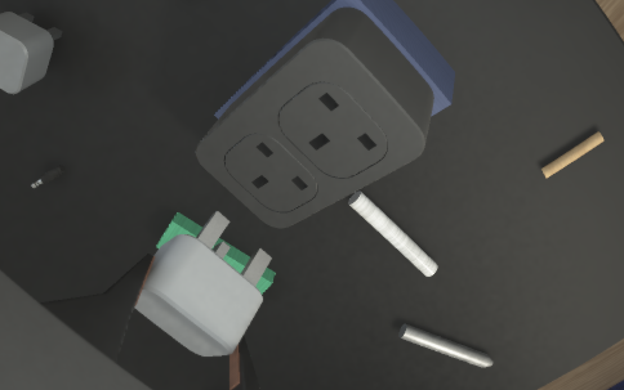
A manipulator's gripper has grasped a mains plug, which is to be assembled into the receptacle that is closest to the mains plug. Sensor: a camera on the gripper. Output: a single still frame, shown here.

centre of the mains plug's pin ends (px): (231, 241)
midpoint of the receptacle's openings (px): (269, 175)
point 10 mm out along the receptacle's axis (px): (261, 189)
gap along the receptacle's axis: 0.0427 m
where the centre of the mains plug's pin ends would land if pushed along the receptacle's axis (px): (271, 175)
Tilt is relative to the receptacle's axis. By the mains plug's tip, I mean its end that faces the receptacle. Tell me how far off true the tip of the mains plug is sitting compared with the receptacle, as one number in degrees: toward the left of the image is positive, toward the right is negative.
-1.8°
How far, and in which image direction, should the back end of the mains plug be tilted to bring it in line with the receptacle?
1.8° to the right
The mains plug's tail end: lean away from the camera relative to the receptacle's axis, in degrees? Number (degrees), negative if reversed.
5.5
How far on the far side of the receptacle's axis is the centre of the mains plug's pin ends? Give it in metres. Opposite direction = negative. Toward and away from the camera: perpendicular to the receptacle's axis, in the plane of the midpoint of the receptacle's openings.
-0.0008
